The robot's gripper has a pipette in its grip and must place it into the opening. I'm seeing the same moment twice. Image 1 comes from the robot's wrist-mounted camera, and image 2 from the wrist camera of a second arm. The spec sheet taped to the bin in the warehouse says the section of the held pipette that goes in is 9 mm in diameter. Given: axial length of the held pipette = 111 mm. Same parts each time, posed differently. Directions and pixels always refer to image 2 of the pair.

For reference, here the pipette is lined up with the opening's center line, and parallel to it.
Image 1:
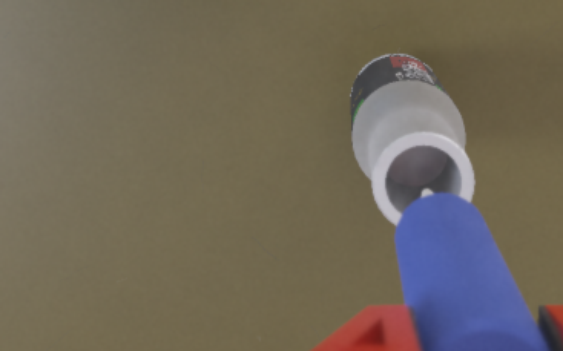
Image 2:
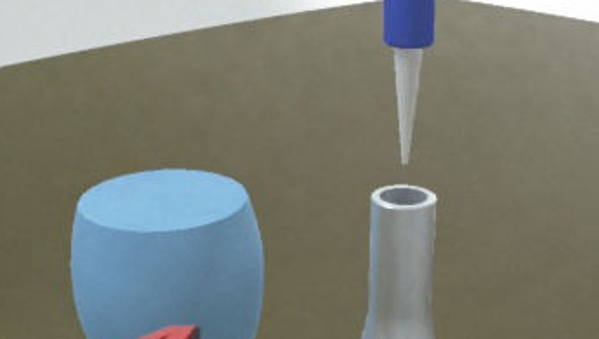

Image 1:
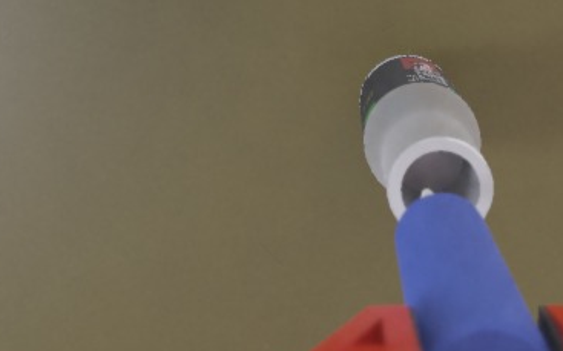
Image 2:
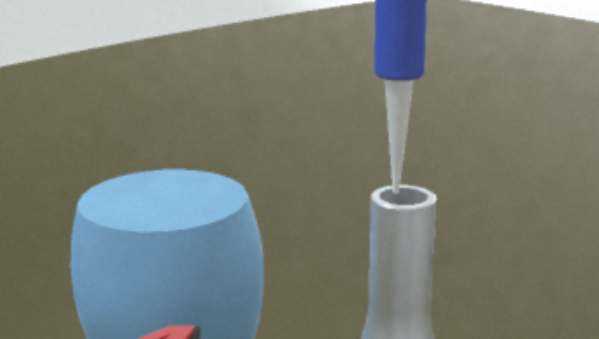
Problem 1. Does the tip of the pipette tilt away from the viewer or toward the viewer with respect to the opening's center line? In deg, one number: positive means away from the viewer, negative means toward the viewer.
0
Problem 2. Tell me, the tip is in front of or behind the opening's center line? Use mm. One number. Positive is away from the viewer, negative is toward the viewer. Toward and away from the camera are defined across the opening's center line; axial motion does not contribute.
-1.2
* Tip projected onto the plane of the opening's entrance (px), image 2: [395, 197]
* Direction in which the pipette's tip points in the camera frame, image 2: [0.00, 0.93, 0.36]

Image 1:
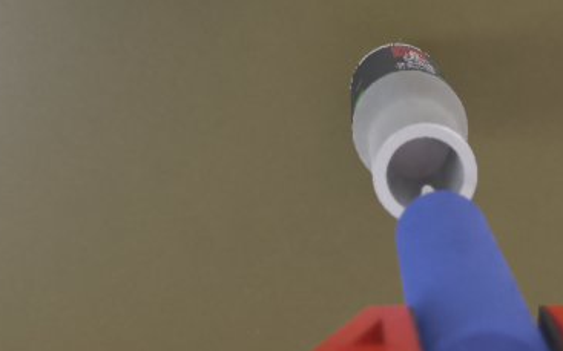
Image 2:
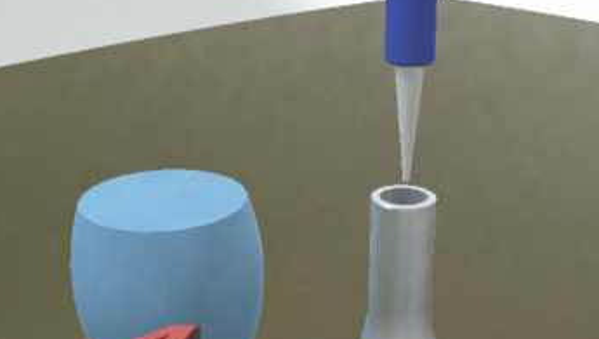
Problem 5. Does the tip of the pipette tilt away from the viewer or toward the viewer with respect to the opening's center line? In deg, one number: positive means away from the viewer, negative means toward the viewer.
0
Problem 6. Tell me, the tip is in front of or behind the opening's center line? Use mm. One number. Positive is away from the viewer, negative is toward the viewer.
-1.6
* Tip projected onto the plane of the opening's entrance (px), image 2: [405, 198]
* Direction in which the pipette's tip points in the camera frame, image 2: [0.00, 0.93, 0.36]

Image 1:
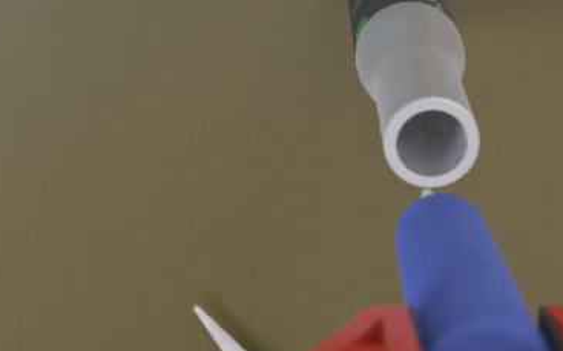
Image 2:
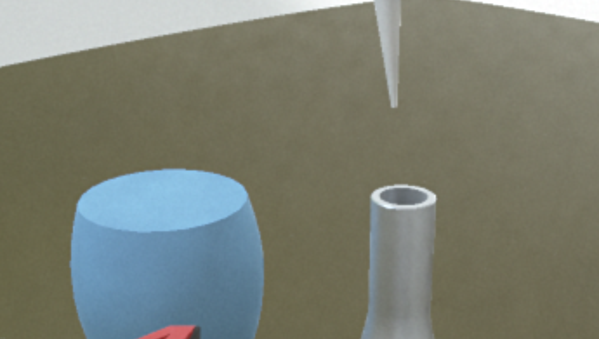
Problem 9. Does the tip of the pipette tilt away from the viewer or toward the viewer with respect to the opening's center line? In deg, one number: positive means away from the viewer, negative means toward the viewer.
-11
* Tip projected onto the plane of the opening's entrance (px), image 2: [391, 196]
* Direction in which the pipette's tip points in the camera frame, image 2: [0.07, 0.98, 0.16]

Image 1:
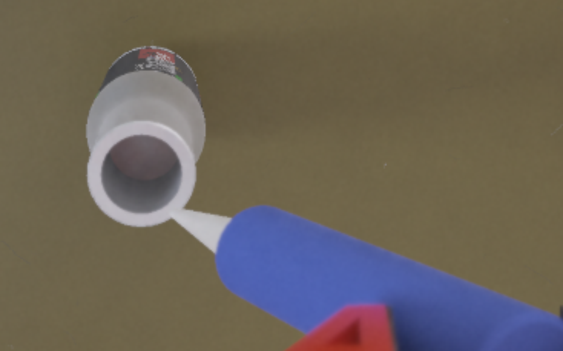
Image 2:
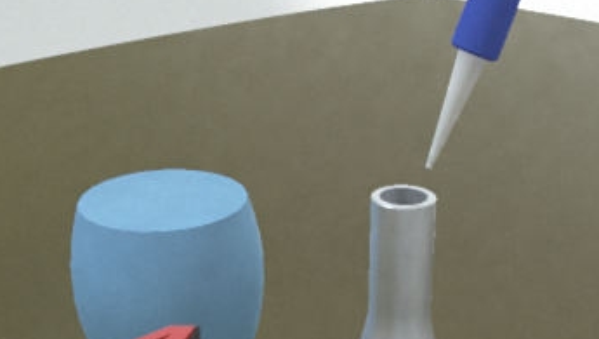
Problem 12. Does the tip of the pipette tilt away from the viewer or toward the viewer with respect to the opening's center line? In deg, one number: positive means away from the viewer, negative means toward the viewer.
-7
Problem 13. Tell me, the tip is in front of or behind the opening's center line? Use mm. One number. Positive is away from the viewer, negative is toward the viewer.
-3.3
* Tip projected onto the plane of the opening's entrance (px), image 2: [427, 200]
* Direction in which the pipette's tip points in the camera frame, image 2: [-0.34, 0.90, 0.26]

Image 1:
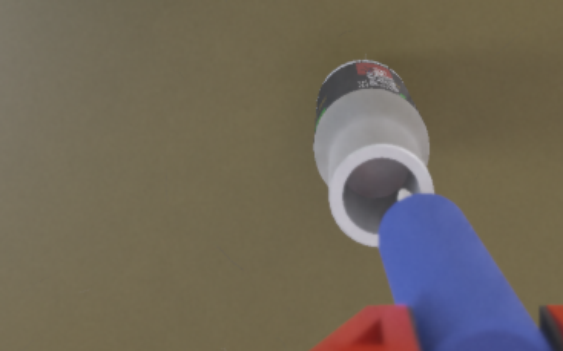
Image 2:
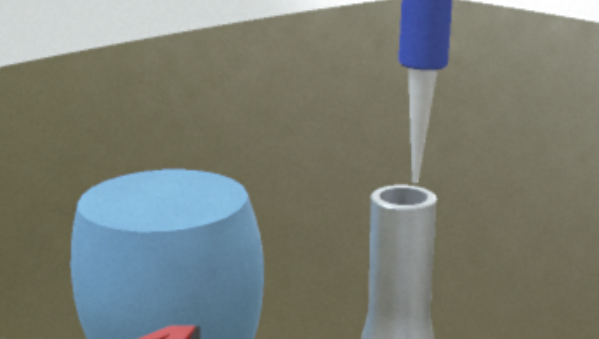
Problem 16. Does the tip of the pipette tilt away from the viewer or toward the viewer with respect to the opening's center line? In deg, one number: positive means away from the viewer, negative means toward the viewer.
-1
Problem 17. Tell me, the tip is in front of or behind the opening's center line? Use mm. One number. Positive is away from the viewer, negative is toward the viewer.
2.4
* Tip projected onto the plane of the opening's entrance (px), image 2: [414, 193]
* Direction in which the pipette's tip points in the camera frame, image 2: [-0.03, 0.94, 0.35]
